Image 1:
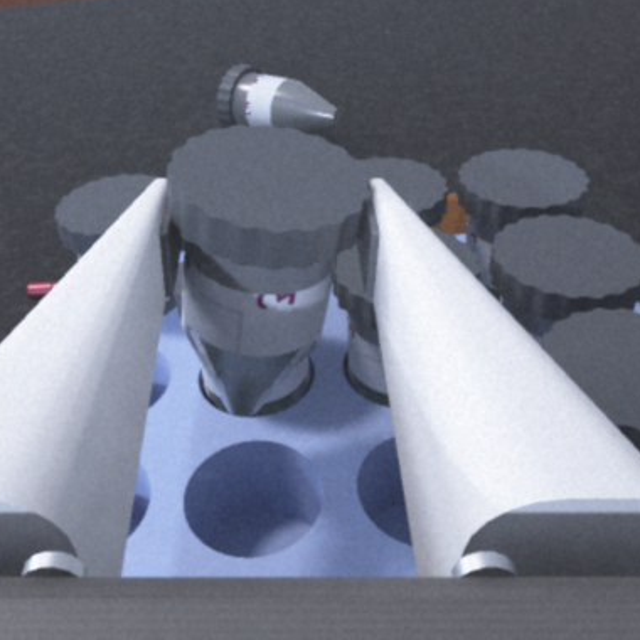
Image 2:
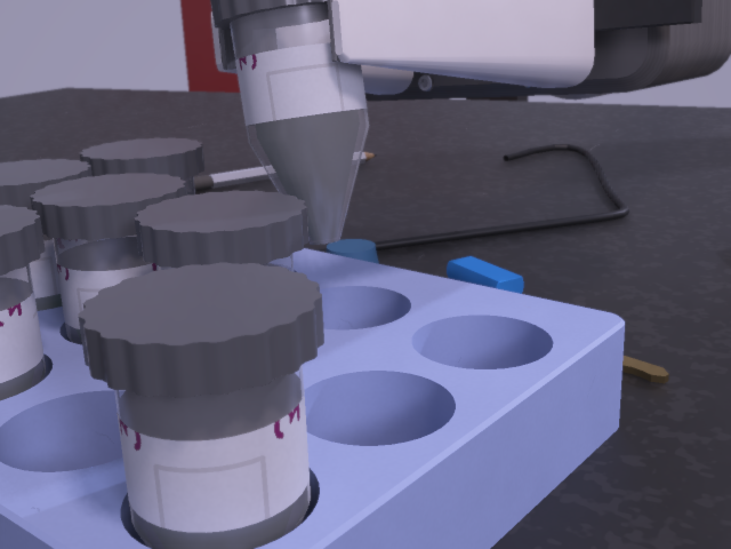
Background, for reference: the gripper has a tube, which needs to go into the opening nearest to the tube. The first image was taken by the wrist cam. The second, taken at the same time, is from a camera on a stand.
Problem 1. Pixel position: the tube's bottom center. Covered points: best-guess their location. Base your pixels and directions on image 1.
(241,405)
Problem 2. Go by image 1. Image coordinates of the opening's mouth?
(252,494)
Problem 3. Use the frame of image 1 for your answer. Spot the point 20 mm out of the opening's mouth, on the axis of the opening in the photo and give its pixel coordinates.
(244,428)
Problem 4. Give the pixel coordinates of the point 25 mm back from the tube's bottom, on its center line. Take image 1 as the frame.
(252,316)
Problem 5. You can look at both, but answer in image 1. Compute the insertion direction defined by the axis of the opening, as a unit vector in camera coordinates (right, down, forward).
[0.08, 0.84, 0.54]
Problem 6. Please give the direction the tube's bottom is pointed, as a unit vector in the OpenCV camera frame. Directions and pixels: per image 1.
[-0.10, 0.81, 0.58]
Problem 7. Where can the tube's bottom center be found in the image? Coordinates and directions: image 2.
(325,242)
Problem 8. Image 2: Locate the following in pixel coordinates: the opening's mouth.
(348,306)
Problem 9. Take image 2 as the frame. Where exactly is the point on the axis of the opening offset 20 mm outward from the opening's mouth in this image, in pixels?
(345,225)
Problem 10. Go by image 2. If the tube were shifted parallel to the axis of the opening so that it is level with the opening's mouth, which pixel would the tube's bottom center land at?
(328,317)
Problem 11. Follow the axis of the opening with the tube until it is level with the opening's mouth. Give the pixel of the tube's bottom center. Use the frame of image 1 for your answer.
(249,463)
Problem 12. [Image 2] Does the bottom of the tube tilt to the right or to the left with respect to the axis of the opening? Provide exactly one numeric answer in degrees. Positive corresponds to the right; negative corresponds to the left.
6
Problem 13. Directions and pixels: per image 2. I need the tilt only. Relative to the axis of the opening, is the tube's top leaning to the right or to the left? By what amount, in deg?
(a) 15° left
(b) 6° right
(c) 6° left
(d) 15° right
c
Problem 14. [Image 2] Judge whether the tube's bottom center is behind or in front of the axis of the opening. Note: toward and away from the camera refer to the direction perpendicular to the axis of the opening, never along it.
in front
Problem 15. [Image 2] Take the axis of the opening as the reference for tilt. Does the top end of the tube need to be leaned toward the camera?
Yes
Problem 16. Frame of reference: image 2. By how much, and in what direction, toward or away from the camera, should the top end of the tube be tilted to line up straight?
9° toward the camera
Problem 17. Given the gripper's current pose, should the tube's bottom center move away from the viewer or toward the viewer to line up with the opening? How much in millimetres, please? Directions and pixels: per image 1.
8.3 mm toward
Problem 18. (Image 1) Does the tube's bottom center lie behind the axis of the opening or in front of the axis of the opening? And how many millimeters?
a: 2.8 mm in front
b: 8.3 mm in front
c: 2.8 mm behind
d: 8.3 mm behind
d
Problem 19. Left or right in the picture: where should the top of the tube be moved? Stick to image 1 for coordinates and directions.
Left
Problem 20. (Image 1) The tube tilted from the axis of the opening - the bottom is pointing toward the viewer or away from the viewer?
away
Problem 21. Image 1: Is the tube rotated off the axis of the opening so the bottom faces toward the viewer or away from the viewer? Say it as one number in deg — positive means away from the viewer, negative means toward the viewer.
4
